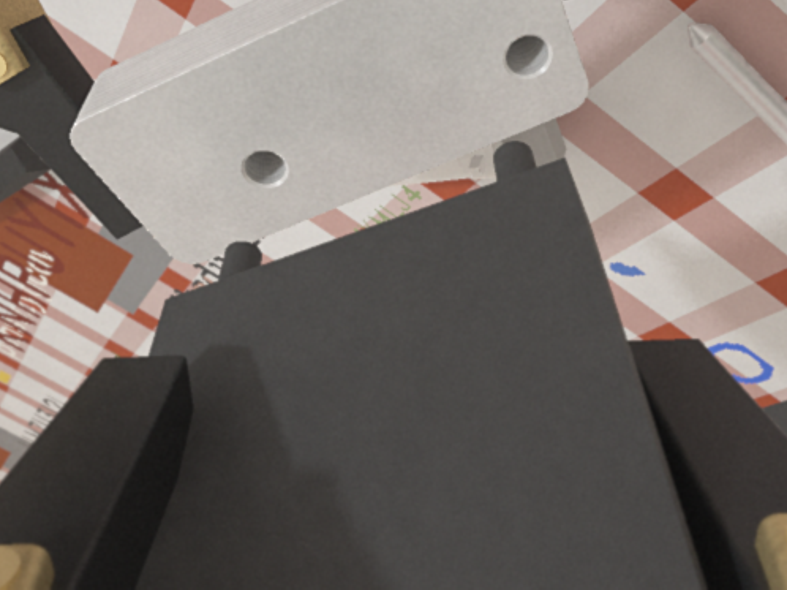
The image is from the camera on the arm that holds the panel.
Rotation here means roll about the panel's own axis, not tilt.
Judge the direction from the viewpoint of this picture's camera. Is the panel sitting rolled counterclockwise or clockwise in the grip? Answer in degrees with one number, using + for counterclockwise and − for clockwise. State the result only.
23
